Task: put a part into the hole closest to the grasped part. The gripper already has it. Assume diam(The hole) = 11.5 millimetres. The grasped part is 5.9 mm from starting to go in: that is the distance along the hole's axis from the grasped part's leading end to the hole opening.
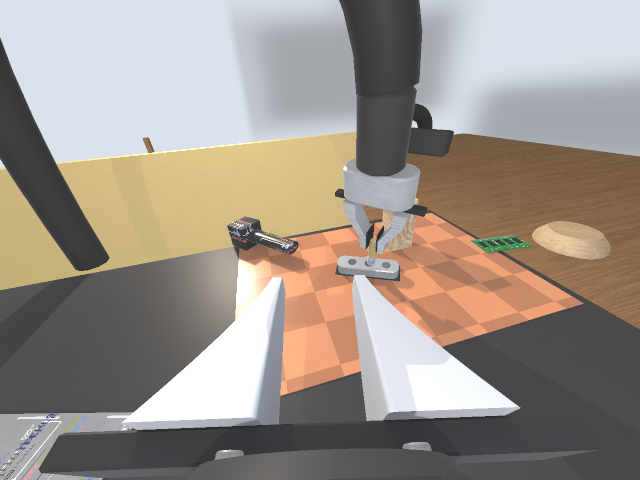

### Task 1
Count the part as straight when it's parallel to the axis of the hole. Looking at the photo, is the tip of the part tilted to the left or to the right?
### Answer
To the left.
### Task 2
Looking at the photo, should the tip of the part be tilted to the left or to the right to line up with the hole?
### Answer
To the right.
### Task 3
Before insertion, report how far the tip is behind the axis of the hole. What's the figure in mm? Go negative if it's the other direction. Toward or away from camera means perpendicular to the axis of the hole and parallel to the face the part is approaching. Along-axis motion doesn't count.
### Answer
-3
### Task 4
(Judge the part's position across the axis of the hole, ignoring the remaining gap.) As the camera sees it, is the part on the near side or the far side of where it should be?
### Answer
the near side
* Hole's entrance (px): (368, 263)
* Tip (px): (370, 262)
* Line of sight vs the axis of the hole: 41°
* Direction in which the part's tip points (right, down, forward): [0.06, 0.65, 0.76]
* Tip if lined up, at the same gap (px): (369, 260)
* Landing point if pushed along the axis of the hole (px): (370, 265)
